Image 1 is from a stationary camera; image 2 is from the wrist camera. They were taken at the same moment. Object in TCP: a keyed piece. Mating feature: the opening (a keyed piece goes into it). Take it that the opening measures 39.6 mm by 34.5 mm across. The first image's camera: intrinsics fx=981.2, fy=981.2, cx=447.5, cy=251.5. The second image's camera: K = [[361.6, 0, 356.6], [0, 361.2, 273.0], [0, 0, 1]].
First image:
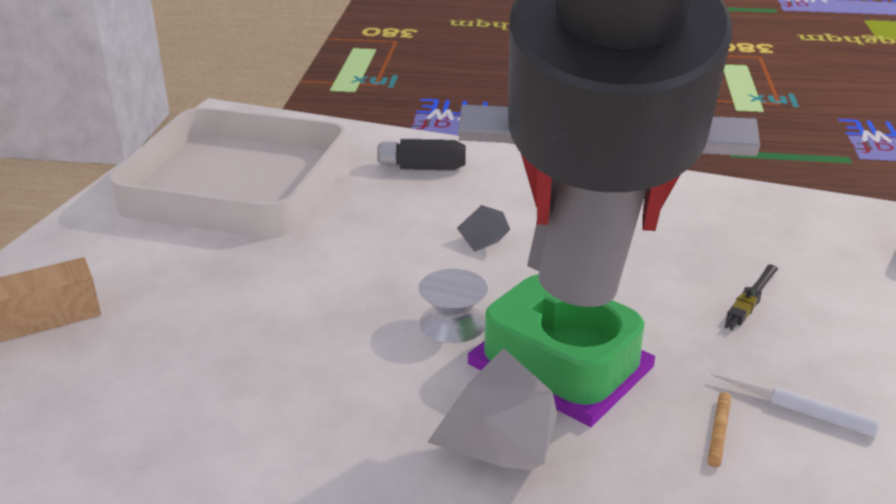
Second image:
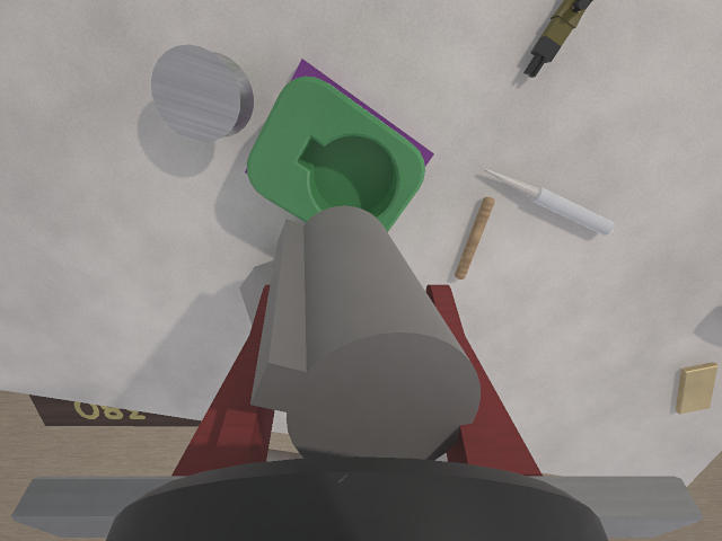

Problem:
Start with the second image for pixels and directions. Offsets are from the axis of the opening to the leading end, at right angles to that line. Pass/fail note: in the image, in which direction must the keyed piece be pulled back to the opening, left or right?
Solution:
Right
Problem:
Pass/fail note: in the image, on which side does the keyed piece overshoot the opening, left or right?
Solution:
Left
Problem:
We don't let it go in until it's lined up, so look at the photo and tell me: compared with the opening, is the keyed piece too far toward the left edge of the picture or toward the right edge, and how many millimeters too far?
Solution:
Toward the left edge, 3.2 mm
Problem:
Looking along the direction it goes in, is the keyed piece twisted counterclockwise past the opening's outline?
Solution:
Yes.
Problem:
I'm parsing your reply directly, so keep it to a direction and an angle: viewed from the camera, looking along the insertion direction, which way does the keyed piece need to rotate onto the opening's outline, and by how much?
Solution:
clockwise 8°
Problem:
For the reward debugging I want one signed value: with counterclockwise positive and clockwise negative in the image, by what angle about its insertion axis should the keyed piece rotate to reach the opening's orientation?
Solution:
-8°
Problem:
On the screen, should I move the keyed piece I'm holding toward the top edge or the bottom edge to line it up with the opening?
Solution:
top
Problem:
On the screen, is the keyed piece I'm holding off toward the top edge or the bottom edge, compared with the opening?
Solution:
bottom
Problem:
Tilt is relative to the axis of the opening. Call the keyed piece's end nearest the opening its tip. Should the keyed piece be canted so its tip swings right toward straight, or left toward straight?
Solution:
Right
